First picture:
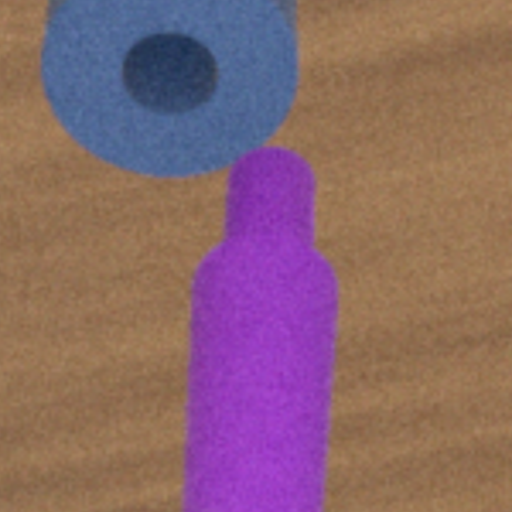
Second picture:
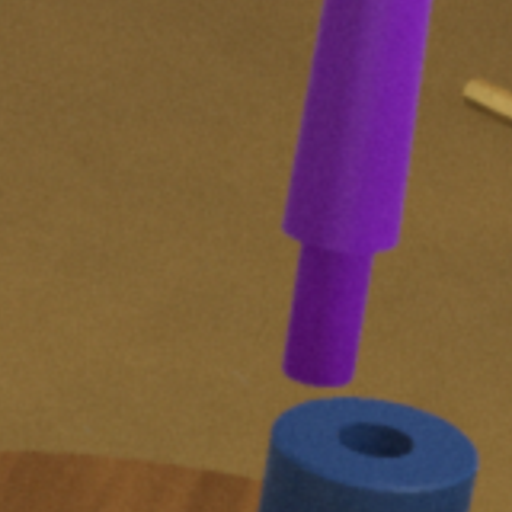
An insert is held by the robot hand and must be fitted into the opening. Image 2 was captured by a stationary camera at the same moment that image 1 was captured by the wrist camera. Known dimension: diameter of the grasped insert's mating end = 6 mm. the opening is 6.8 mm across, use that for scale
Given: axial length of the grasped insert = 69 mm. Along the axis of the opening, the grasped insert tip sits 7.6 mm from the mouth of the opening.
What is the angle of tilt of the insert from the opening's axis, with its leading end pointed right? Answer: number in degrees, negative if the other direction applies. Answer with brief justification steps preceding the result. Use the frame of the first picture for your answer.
Leading end at (271, 180)
30 mm back along its center line: (254, 475)
If it were straight, that would be at (276, 466)
The difference has a component of 21.4 px left
At about 16.87 px/mm, that's 21.4 / 16.87 = 1.3 mm
Its back end leans asin(1.3 / 30) = 2° that way, so its leading end points right
=> 2
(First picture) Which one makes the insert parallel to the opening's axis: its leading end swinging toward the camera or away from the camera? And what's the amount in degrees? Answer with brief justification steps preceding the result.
If it were straight, the insert would be seen about 34° from end-on
It's seen about 36° from end-on
Its back end leans 36 - 34 = 2° away from the camera, so its leading end points toward the camera
=> away, 2 degrees
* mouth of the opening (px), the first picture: (169, 73)
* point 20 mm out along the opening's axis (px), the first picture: (163, 240)
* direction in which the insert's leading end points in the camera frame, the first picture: [0.02, -0.62, 0.78]
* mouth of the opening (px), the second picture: (375, 440)
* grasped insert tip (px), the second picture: (317, 374)
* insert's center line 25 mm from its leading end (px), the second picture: (364, 80)
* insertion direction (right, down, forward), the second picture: [-0.09, 0.85, 0.52]
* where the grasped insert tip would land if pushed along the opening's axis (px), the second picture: (303, 456)
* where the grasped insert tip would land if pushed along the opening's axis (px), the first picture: (270, 120)
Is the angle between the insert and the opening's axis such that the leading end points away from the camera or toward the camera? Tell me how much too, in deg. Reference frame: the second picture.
toward, 3 degrees
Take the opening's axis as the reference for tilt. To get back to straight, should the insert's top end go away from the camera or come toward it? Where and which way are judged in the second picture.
Toward
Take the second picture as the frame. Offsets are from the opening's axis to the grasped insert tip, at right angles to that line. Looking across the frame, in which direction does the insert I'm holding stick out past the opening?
To the left.
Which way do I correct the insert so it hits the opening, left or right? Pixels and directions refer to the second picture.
right
